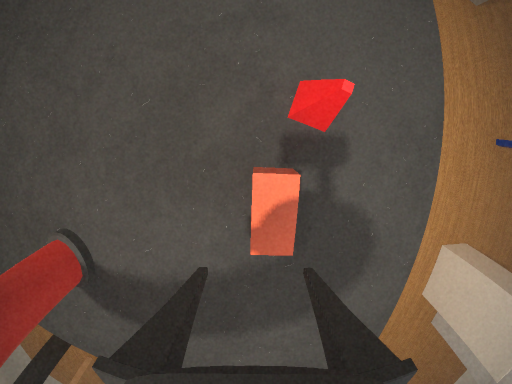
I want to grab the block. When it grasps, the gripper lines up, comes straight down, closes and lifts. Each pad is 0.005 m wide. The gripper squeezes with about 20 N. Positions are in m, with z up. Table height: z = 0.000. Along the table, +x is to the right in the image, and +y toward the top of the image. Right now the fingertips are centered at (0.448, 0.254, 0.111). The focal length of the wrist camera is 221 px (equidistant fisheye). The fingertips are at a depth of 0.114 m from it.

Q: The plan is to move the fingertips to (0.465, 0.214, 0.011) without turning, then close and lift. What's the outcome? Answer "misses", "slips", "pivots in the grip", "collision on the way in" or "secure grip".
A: misses
